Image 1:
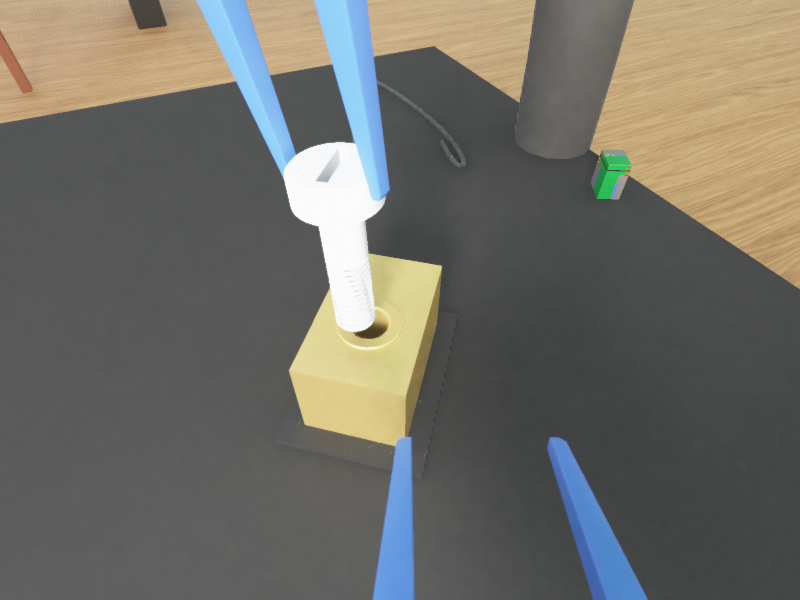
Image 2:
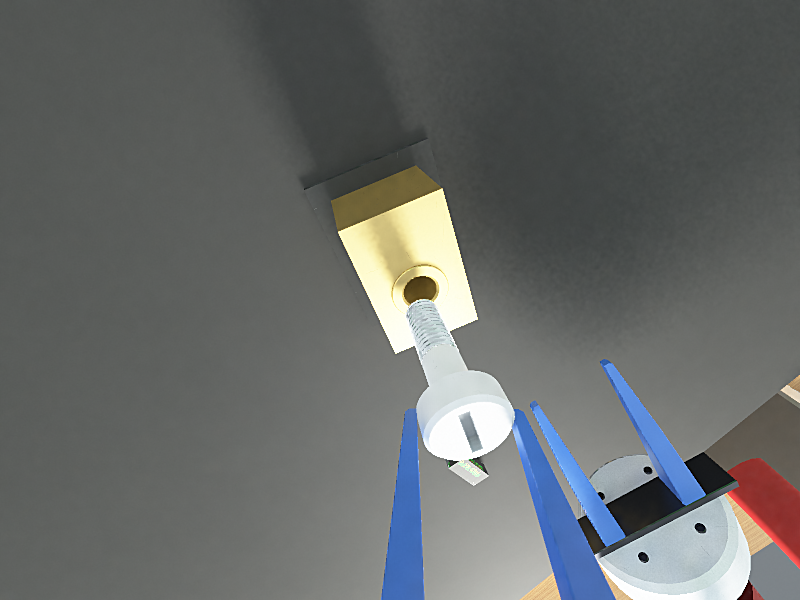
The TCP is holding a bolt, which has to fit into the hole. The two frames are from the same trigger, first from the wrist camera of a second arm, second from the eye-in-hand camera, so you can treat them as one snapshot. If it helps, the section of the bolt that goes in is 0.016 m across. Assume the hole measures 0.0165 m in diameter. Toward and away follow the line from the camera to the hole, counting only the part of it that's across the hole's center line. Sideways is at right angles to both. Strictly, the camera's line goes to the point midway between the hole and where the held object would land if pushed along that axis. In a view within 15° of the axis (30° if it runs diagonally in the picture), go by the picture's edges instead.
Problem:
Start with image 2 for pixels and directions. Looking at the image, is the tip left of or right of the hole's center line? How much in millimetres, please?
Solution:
left, 4.2 mm
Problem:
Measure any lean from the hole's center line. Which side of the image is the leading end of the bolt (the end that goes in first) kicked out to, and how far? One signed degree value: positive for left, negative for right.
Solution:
-2.1°
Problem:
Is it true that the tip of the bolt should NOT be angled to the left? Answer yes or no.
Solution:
no
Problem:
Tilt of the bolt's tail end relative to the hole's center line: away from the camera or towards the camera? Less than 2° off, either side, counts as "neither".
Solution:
neither
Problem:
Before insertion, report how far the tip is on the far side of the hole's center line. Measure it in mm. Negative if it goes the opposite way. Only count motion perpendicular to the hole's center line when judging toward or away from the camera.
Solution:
+5.1
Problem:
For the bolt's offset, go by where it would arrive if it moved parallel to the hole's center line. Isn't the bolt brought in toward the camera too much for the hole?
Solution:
No
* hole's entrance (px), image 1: (369, 322)
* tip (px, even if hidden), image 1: (355, 317)
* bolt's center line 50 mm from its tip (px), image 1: (340, 215)
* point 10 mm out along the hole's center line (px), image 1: (368, 306)
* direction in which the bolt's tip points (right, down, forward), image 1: [0.03, 0.70, 0.71]
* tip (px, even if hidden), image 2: (421, 312)
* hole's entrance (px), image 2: (420, 292)
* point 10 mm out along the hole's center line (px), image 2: (426, 303)
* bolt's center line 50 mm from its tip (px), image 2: (453, 390)
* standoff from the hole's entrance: 7.8 mm
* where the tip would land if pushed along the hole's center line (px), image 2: (417, 303)
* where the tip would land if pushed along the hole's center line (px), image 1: (357, 330)
